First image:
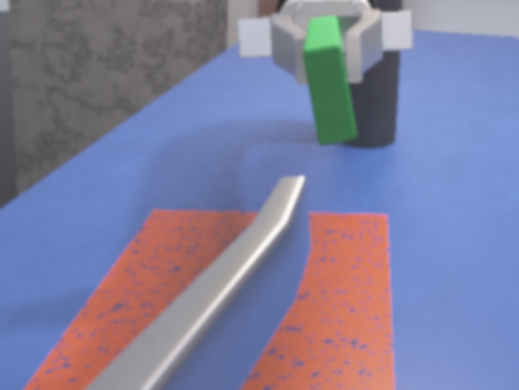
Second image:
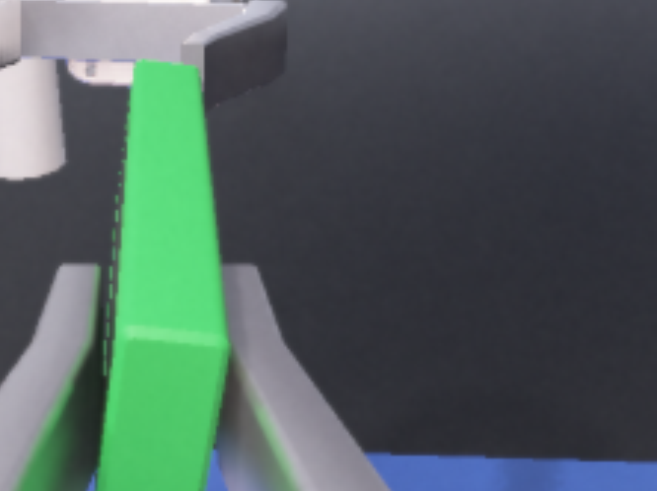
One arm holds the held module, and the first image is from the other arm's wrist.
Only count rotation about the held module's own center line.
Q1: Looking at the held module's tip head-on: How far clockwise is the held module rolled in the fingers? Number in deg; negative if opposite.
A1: -7.2
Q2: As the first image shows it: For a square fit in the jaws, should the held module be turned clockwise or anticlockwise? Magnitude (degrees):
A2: Clockwise, 7.2°
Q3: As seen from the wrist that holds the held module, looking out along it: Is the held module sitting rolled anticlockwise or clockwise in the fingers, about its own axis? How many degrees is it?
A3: Clockwise, 7.2°
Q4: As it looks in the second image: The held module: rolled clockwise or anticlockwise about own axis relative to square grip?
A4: Clockwise
